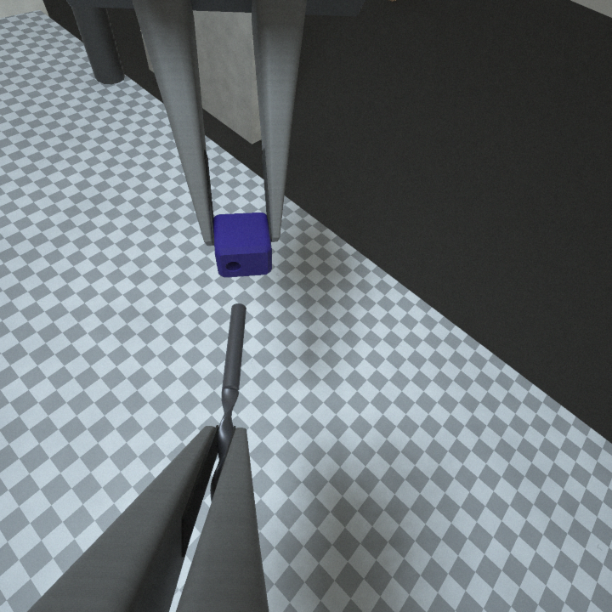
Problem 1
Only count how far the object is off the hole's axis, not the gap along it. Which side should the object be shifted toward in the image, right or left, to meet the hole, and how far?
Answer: Left, 1 mm

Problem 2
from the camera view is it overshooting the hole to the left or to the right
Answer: to the right

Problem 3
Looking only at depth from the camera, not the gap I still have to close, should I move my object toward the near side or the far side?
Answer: Toward the near side.

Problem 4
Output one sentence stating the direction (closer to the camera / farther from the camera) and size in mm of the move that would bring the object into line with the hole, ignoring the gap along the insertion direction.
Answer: Move it 3 mm closer to the camera.

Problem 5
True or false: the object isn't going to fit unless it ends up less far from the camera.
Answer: True

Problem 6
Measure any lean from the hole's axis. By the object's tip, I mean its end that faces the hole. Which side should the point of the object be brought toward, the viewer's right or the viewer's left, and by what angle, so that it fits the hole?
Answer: The viewer's left, 8°

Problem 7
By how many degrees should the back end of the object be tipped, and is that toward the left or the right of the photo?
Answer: 8°, toward the right.
